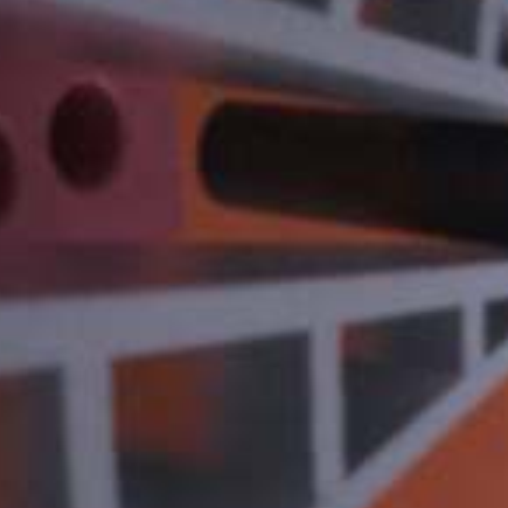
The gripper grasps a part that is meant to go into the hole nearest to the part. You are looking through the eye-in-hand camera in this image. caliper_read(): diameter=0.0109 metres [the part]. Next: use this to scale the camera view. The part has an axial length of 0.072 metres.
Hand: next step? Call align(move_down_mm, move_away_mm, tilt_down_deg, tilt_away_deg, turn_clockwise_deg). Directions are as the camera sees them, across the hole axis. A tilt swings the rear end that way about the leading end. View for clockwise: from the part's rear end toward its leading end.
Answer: align(-0.1, -0.1, 0, 0, 0)
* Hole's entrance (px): [89, 134]
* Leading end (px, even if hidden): [224, 152]
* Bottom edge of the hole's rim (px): [85, 187]
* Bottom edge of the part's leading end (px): [220, 195]
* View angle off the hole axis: 39°
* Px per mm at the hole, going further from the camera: 6.4
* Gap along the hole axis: 0.0228 m
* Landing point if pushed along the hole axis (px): [90, 135]
